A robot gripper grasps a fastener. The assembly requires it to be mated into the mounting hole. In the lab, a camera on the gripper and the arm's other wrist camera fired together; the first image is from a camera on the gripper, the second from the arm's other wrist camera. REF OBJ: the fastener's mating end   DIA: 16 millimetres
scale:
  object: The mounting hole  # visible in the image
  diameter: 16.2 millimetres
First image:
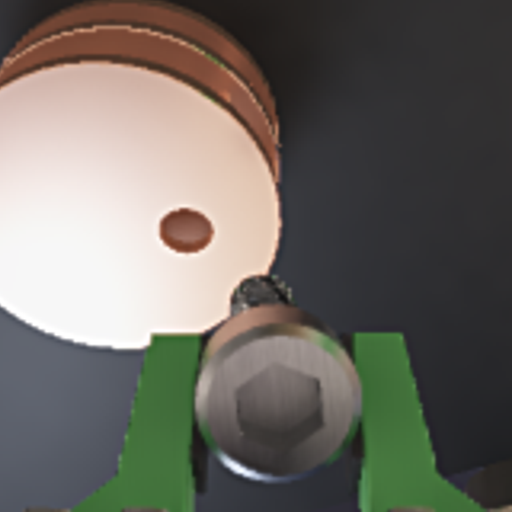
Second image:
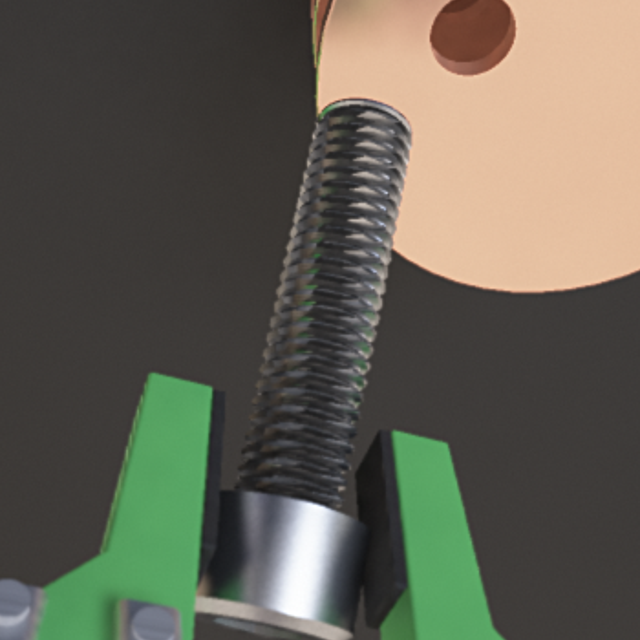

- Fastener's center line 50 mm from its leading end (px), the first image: [270, 356]

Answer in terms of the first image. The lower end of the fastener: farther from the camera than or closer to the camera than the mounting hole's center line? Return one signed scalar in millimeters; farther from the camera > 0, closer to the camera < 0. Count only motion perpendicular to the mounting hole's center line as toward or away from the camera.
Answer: -8.0

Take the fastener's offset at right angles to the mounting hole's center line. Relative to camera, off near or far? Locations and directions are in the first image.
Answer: Near

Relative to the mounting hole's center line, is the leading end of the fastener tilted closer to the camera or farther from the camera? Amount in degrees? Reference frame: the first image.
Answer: Farther, 31°

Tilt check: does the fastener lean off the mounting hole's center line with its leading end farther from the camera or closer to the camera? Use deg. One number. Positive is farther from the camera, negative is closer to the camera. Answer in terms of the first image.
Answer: 31
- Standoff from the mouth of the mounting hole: 38.6 mm
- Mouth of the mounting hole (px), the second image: [472, 34]
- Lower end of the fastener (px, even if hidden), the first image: [260, 304]
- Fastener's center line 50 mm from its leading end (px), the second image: [304, 419]
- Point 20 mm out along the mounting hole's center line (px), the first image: [179, 275]
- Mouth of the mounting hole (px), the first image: [185, 231]
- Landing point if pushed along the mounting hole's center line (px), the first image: [262, 214]
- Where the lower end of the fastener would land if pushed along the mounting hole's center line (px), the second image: [353, 28]
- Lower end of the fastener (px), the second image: [365, 126]

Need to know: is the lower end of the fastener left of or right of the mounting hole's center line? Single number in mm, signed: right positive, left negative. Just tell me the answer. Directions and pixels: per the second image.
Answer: -21.2

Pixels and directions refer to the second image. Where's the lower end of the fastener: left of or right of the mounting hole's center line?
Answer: Left

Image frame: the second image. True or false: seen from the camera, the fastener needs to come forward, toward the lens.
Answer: False

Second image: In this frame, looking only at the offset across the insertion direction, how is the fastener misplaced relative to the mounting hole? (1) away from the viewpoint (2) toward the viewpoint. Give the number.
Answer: 2
